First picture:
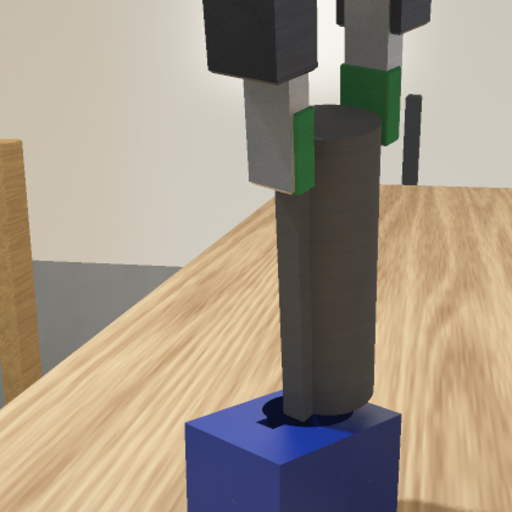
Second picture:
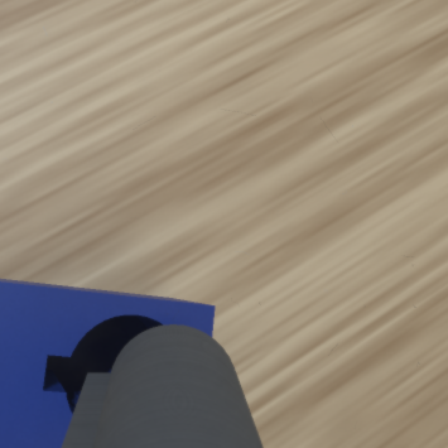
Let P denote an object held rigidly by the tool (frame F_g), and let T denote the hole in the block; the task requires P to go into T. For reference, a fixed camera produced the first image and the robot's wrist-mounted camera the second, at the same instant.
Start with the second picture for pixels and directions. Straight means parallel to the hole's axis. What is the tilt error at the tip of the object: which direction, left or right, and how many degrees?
Right, 13°

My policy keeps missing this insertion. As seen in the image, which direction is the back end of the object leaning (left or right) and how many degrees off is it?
Left, 13 degrees

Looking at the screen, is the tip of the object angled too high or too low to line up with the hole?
Too high

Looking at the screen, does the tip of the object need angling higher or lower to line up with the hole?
Lower

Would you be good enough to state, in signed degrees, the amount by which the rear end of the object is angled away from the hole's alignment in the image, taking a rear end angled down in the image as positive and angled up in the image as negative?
+8°

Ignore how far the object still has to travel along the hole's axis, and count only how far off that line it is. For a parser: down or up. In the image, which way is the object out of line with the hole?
down

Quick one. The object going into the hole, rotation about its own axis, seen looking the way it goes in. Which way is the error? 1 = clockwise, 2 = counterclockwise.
2

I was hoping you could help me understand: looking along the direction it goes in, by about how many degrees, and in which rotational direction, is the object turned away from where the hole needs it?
8° counterclockwise

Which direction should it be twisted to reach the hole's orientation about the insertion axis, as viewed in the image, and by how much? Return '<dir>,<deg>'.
clockwise,8

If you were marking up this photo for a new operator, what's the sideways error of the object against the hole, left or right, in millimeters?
Right, 11.7 mm

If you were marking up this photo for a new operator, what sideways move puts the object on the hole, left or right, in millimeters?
Left, 11.7 mm
